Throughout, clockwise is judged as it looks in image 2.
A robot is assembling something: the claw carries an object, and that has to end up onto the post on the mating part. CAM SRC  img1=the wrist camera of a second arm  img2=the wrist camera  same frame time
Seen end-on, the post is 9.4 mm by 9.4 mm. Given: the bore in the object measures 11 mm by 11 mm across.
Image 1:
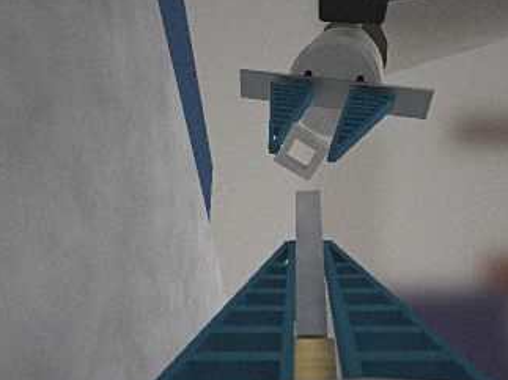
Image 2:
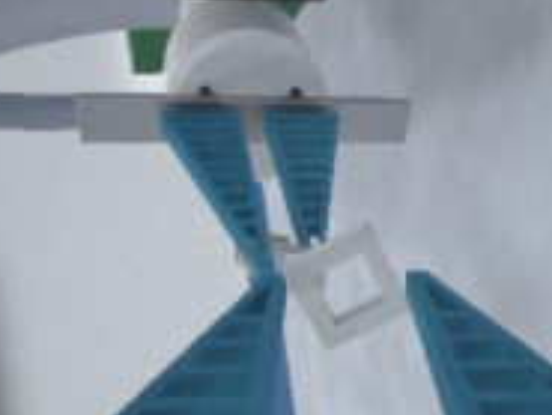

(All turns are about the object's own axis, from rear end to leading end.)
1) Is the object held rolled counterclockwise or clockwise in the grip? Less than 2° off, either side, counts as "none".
Counterclockwise
